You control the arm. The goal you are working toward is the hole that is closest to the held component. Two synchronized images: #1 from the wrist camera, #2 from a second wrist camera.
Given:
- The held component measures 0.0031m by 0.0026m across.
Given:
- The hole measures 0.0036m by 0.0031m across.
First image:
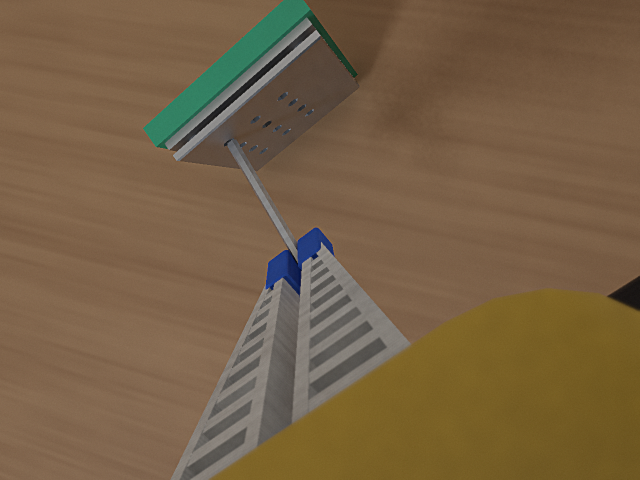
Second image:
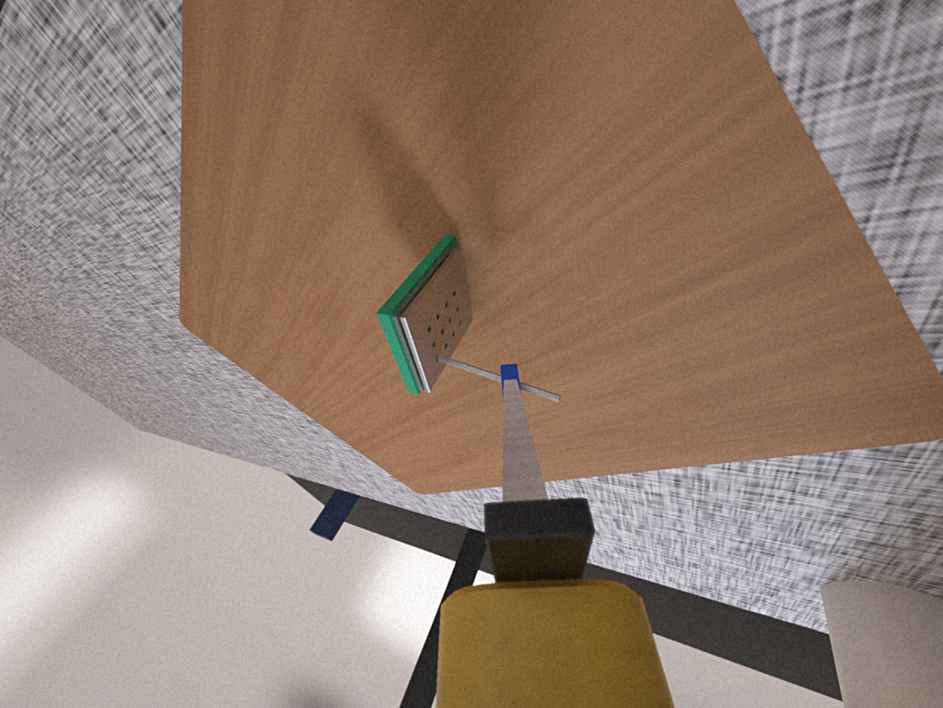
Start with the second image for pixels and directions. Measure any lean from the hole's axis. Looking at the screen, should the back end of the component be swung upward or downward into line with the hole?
upward

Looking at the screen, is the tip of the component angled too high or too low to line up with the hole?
Too high

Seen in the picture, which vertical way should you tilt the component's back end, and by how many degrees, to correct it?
Up, 6°
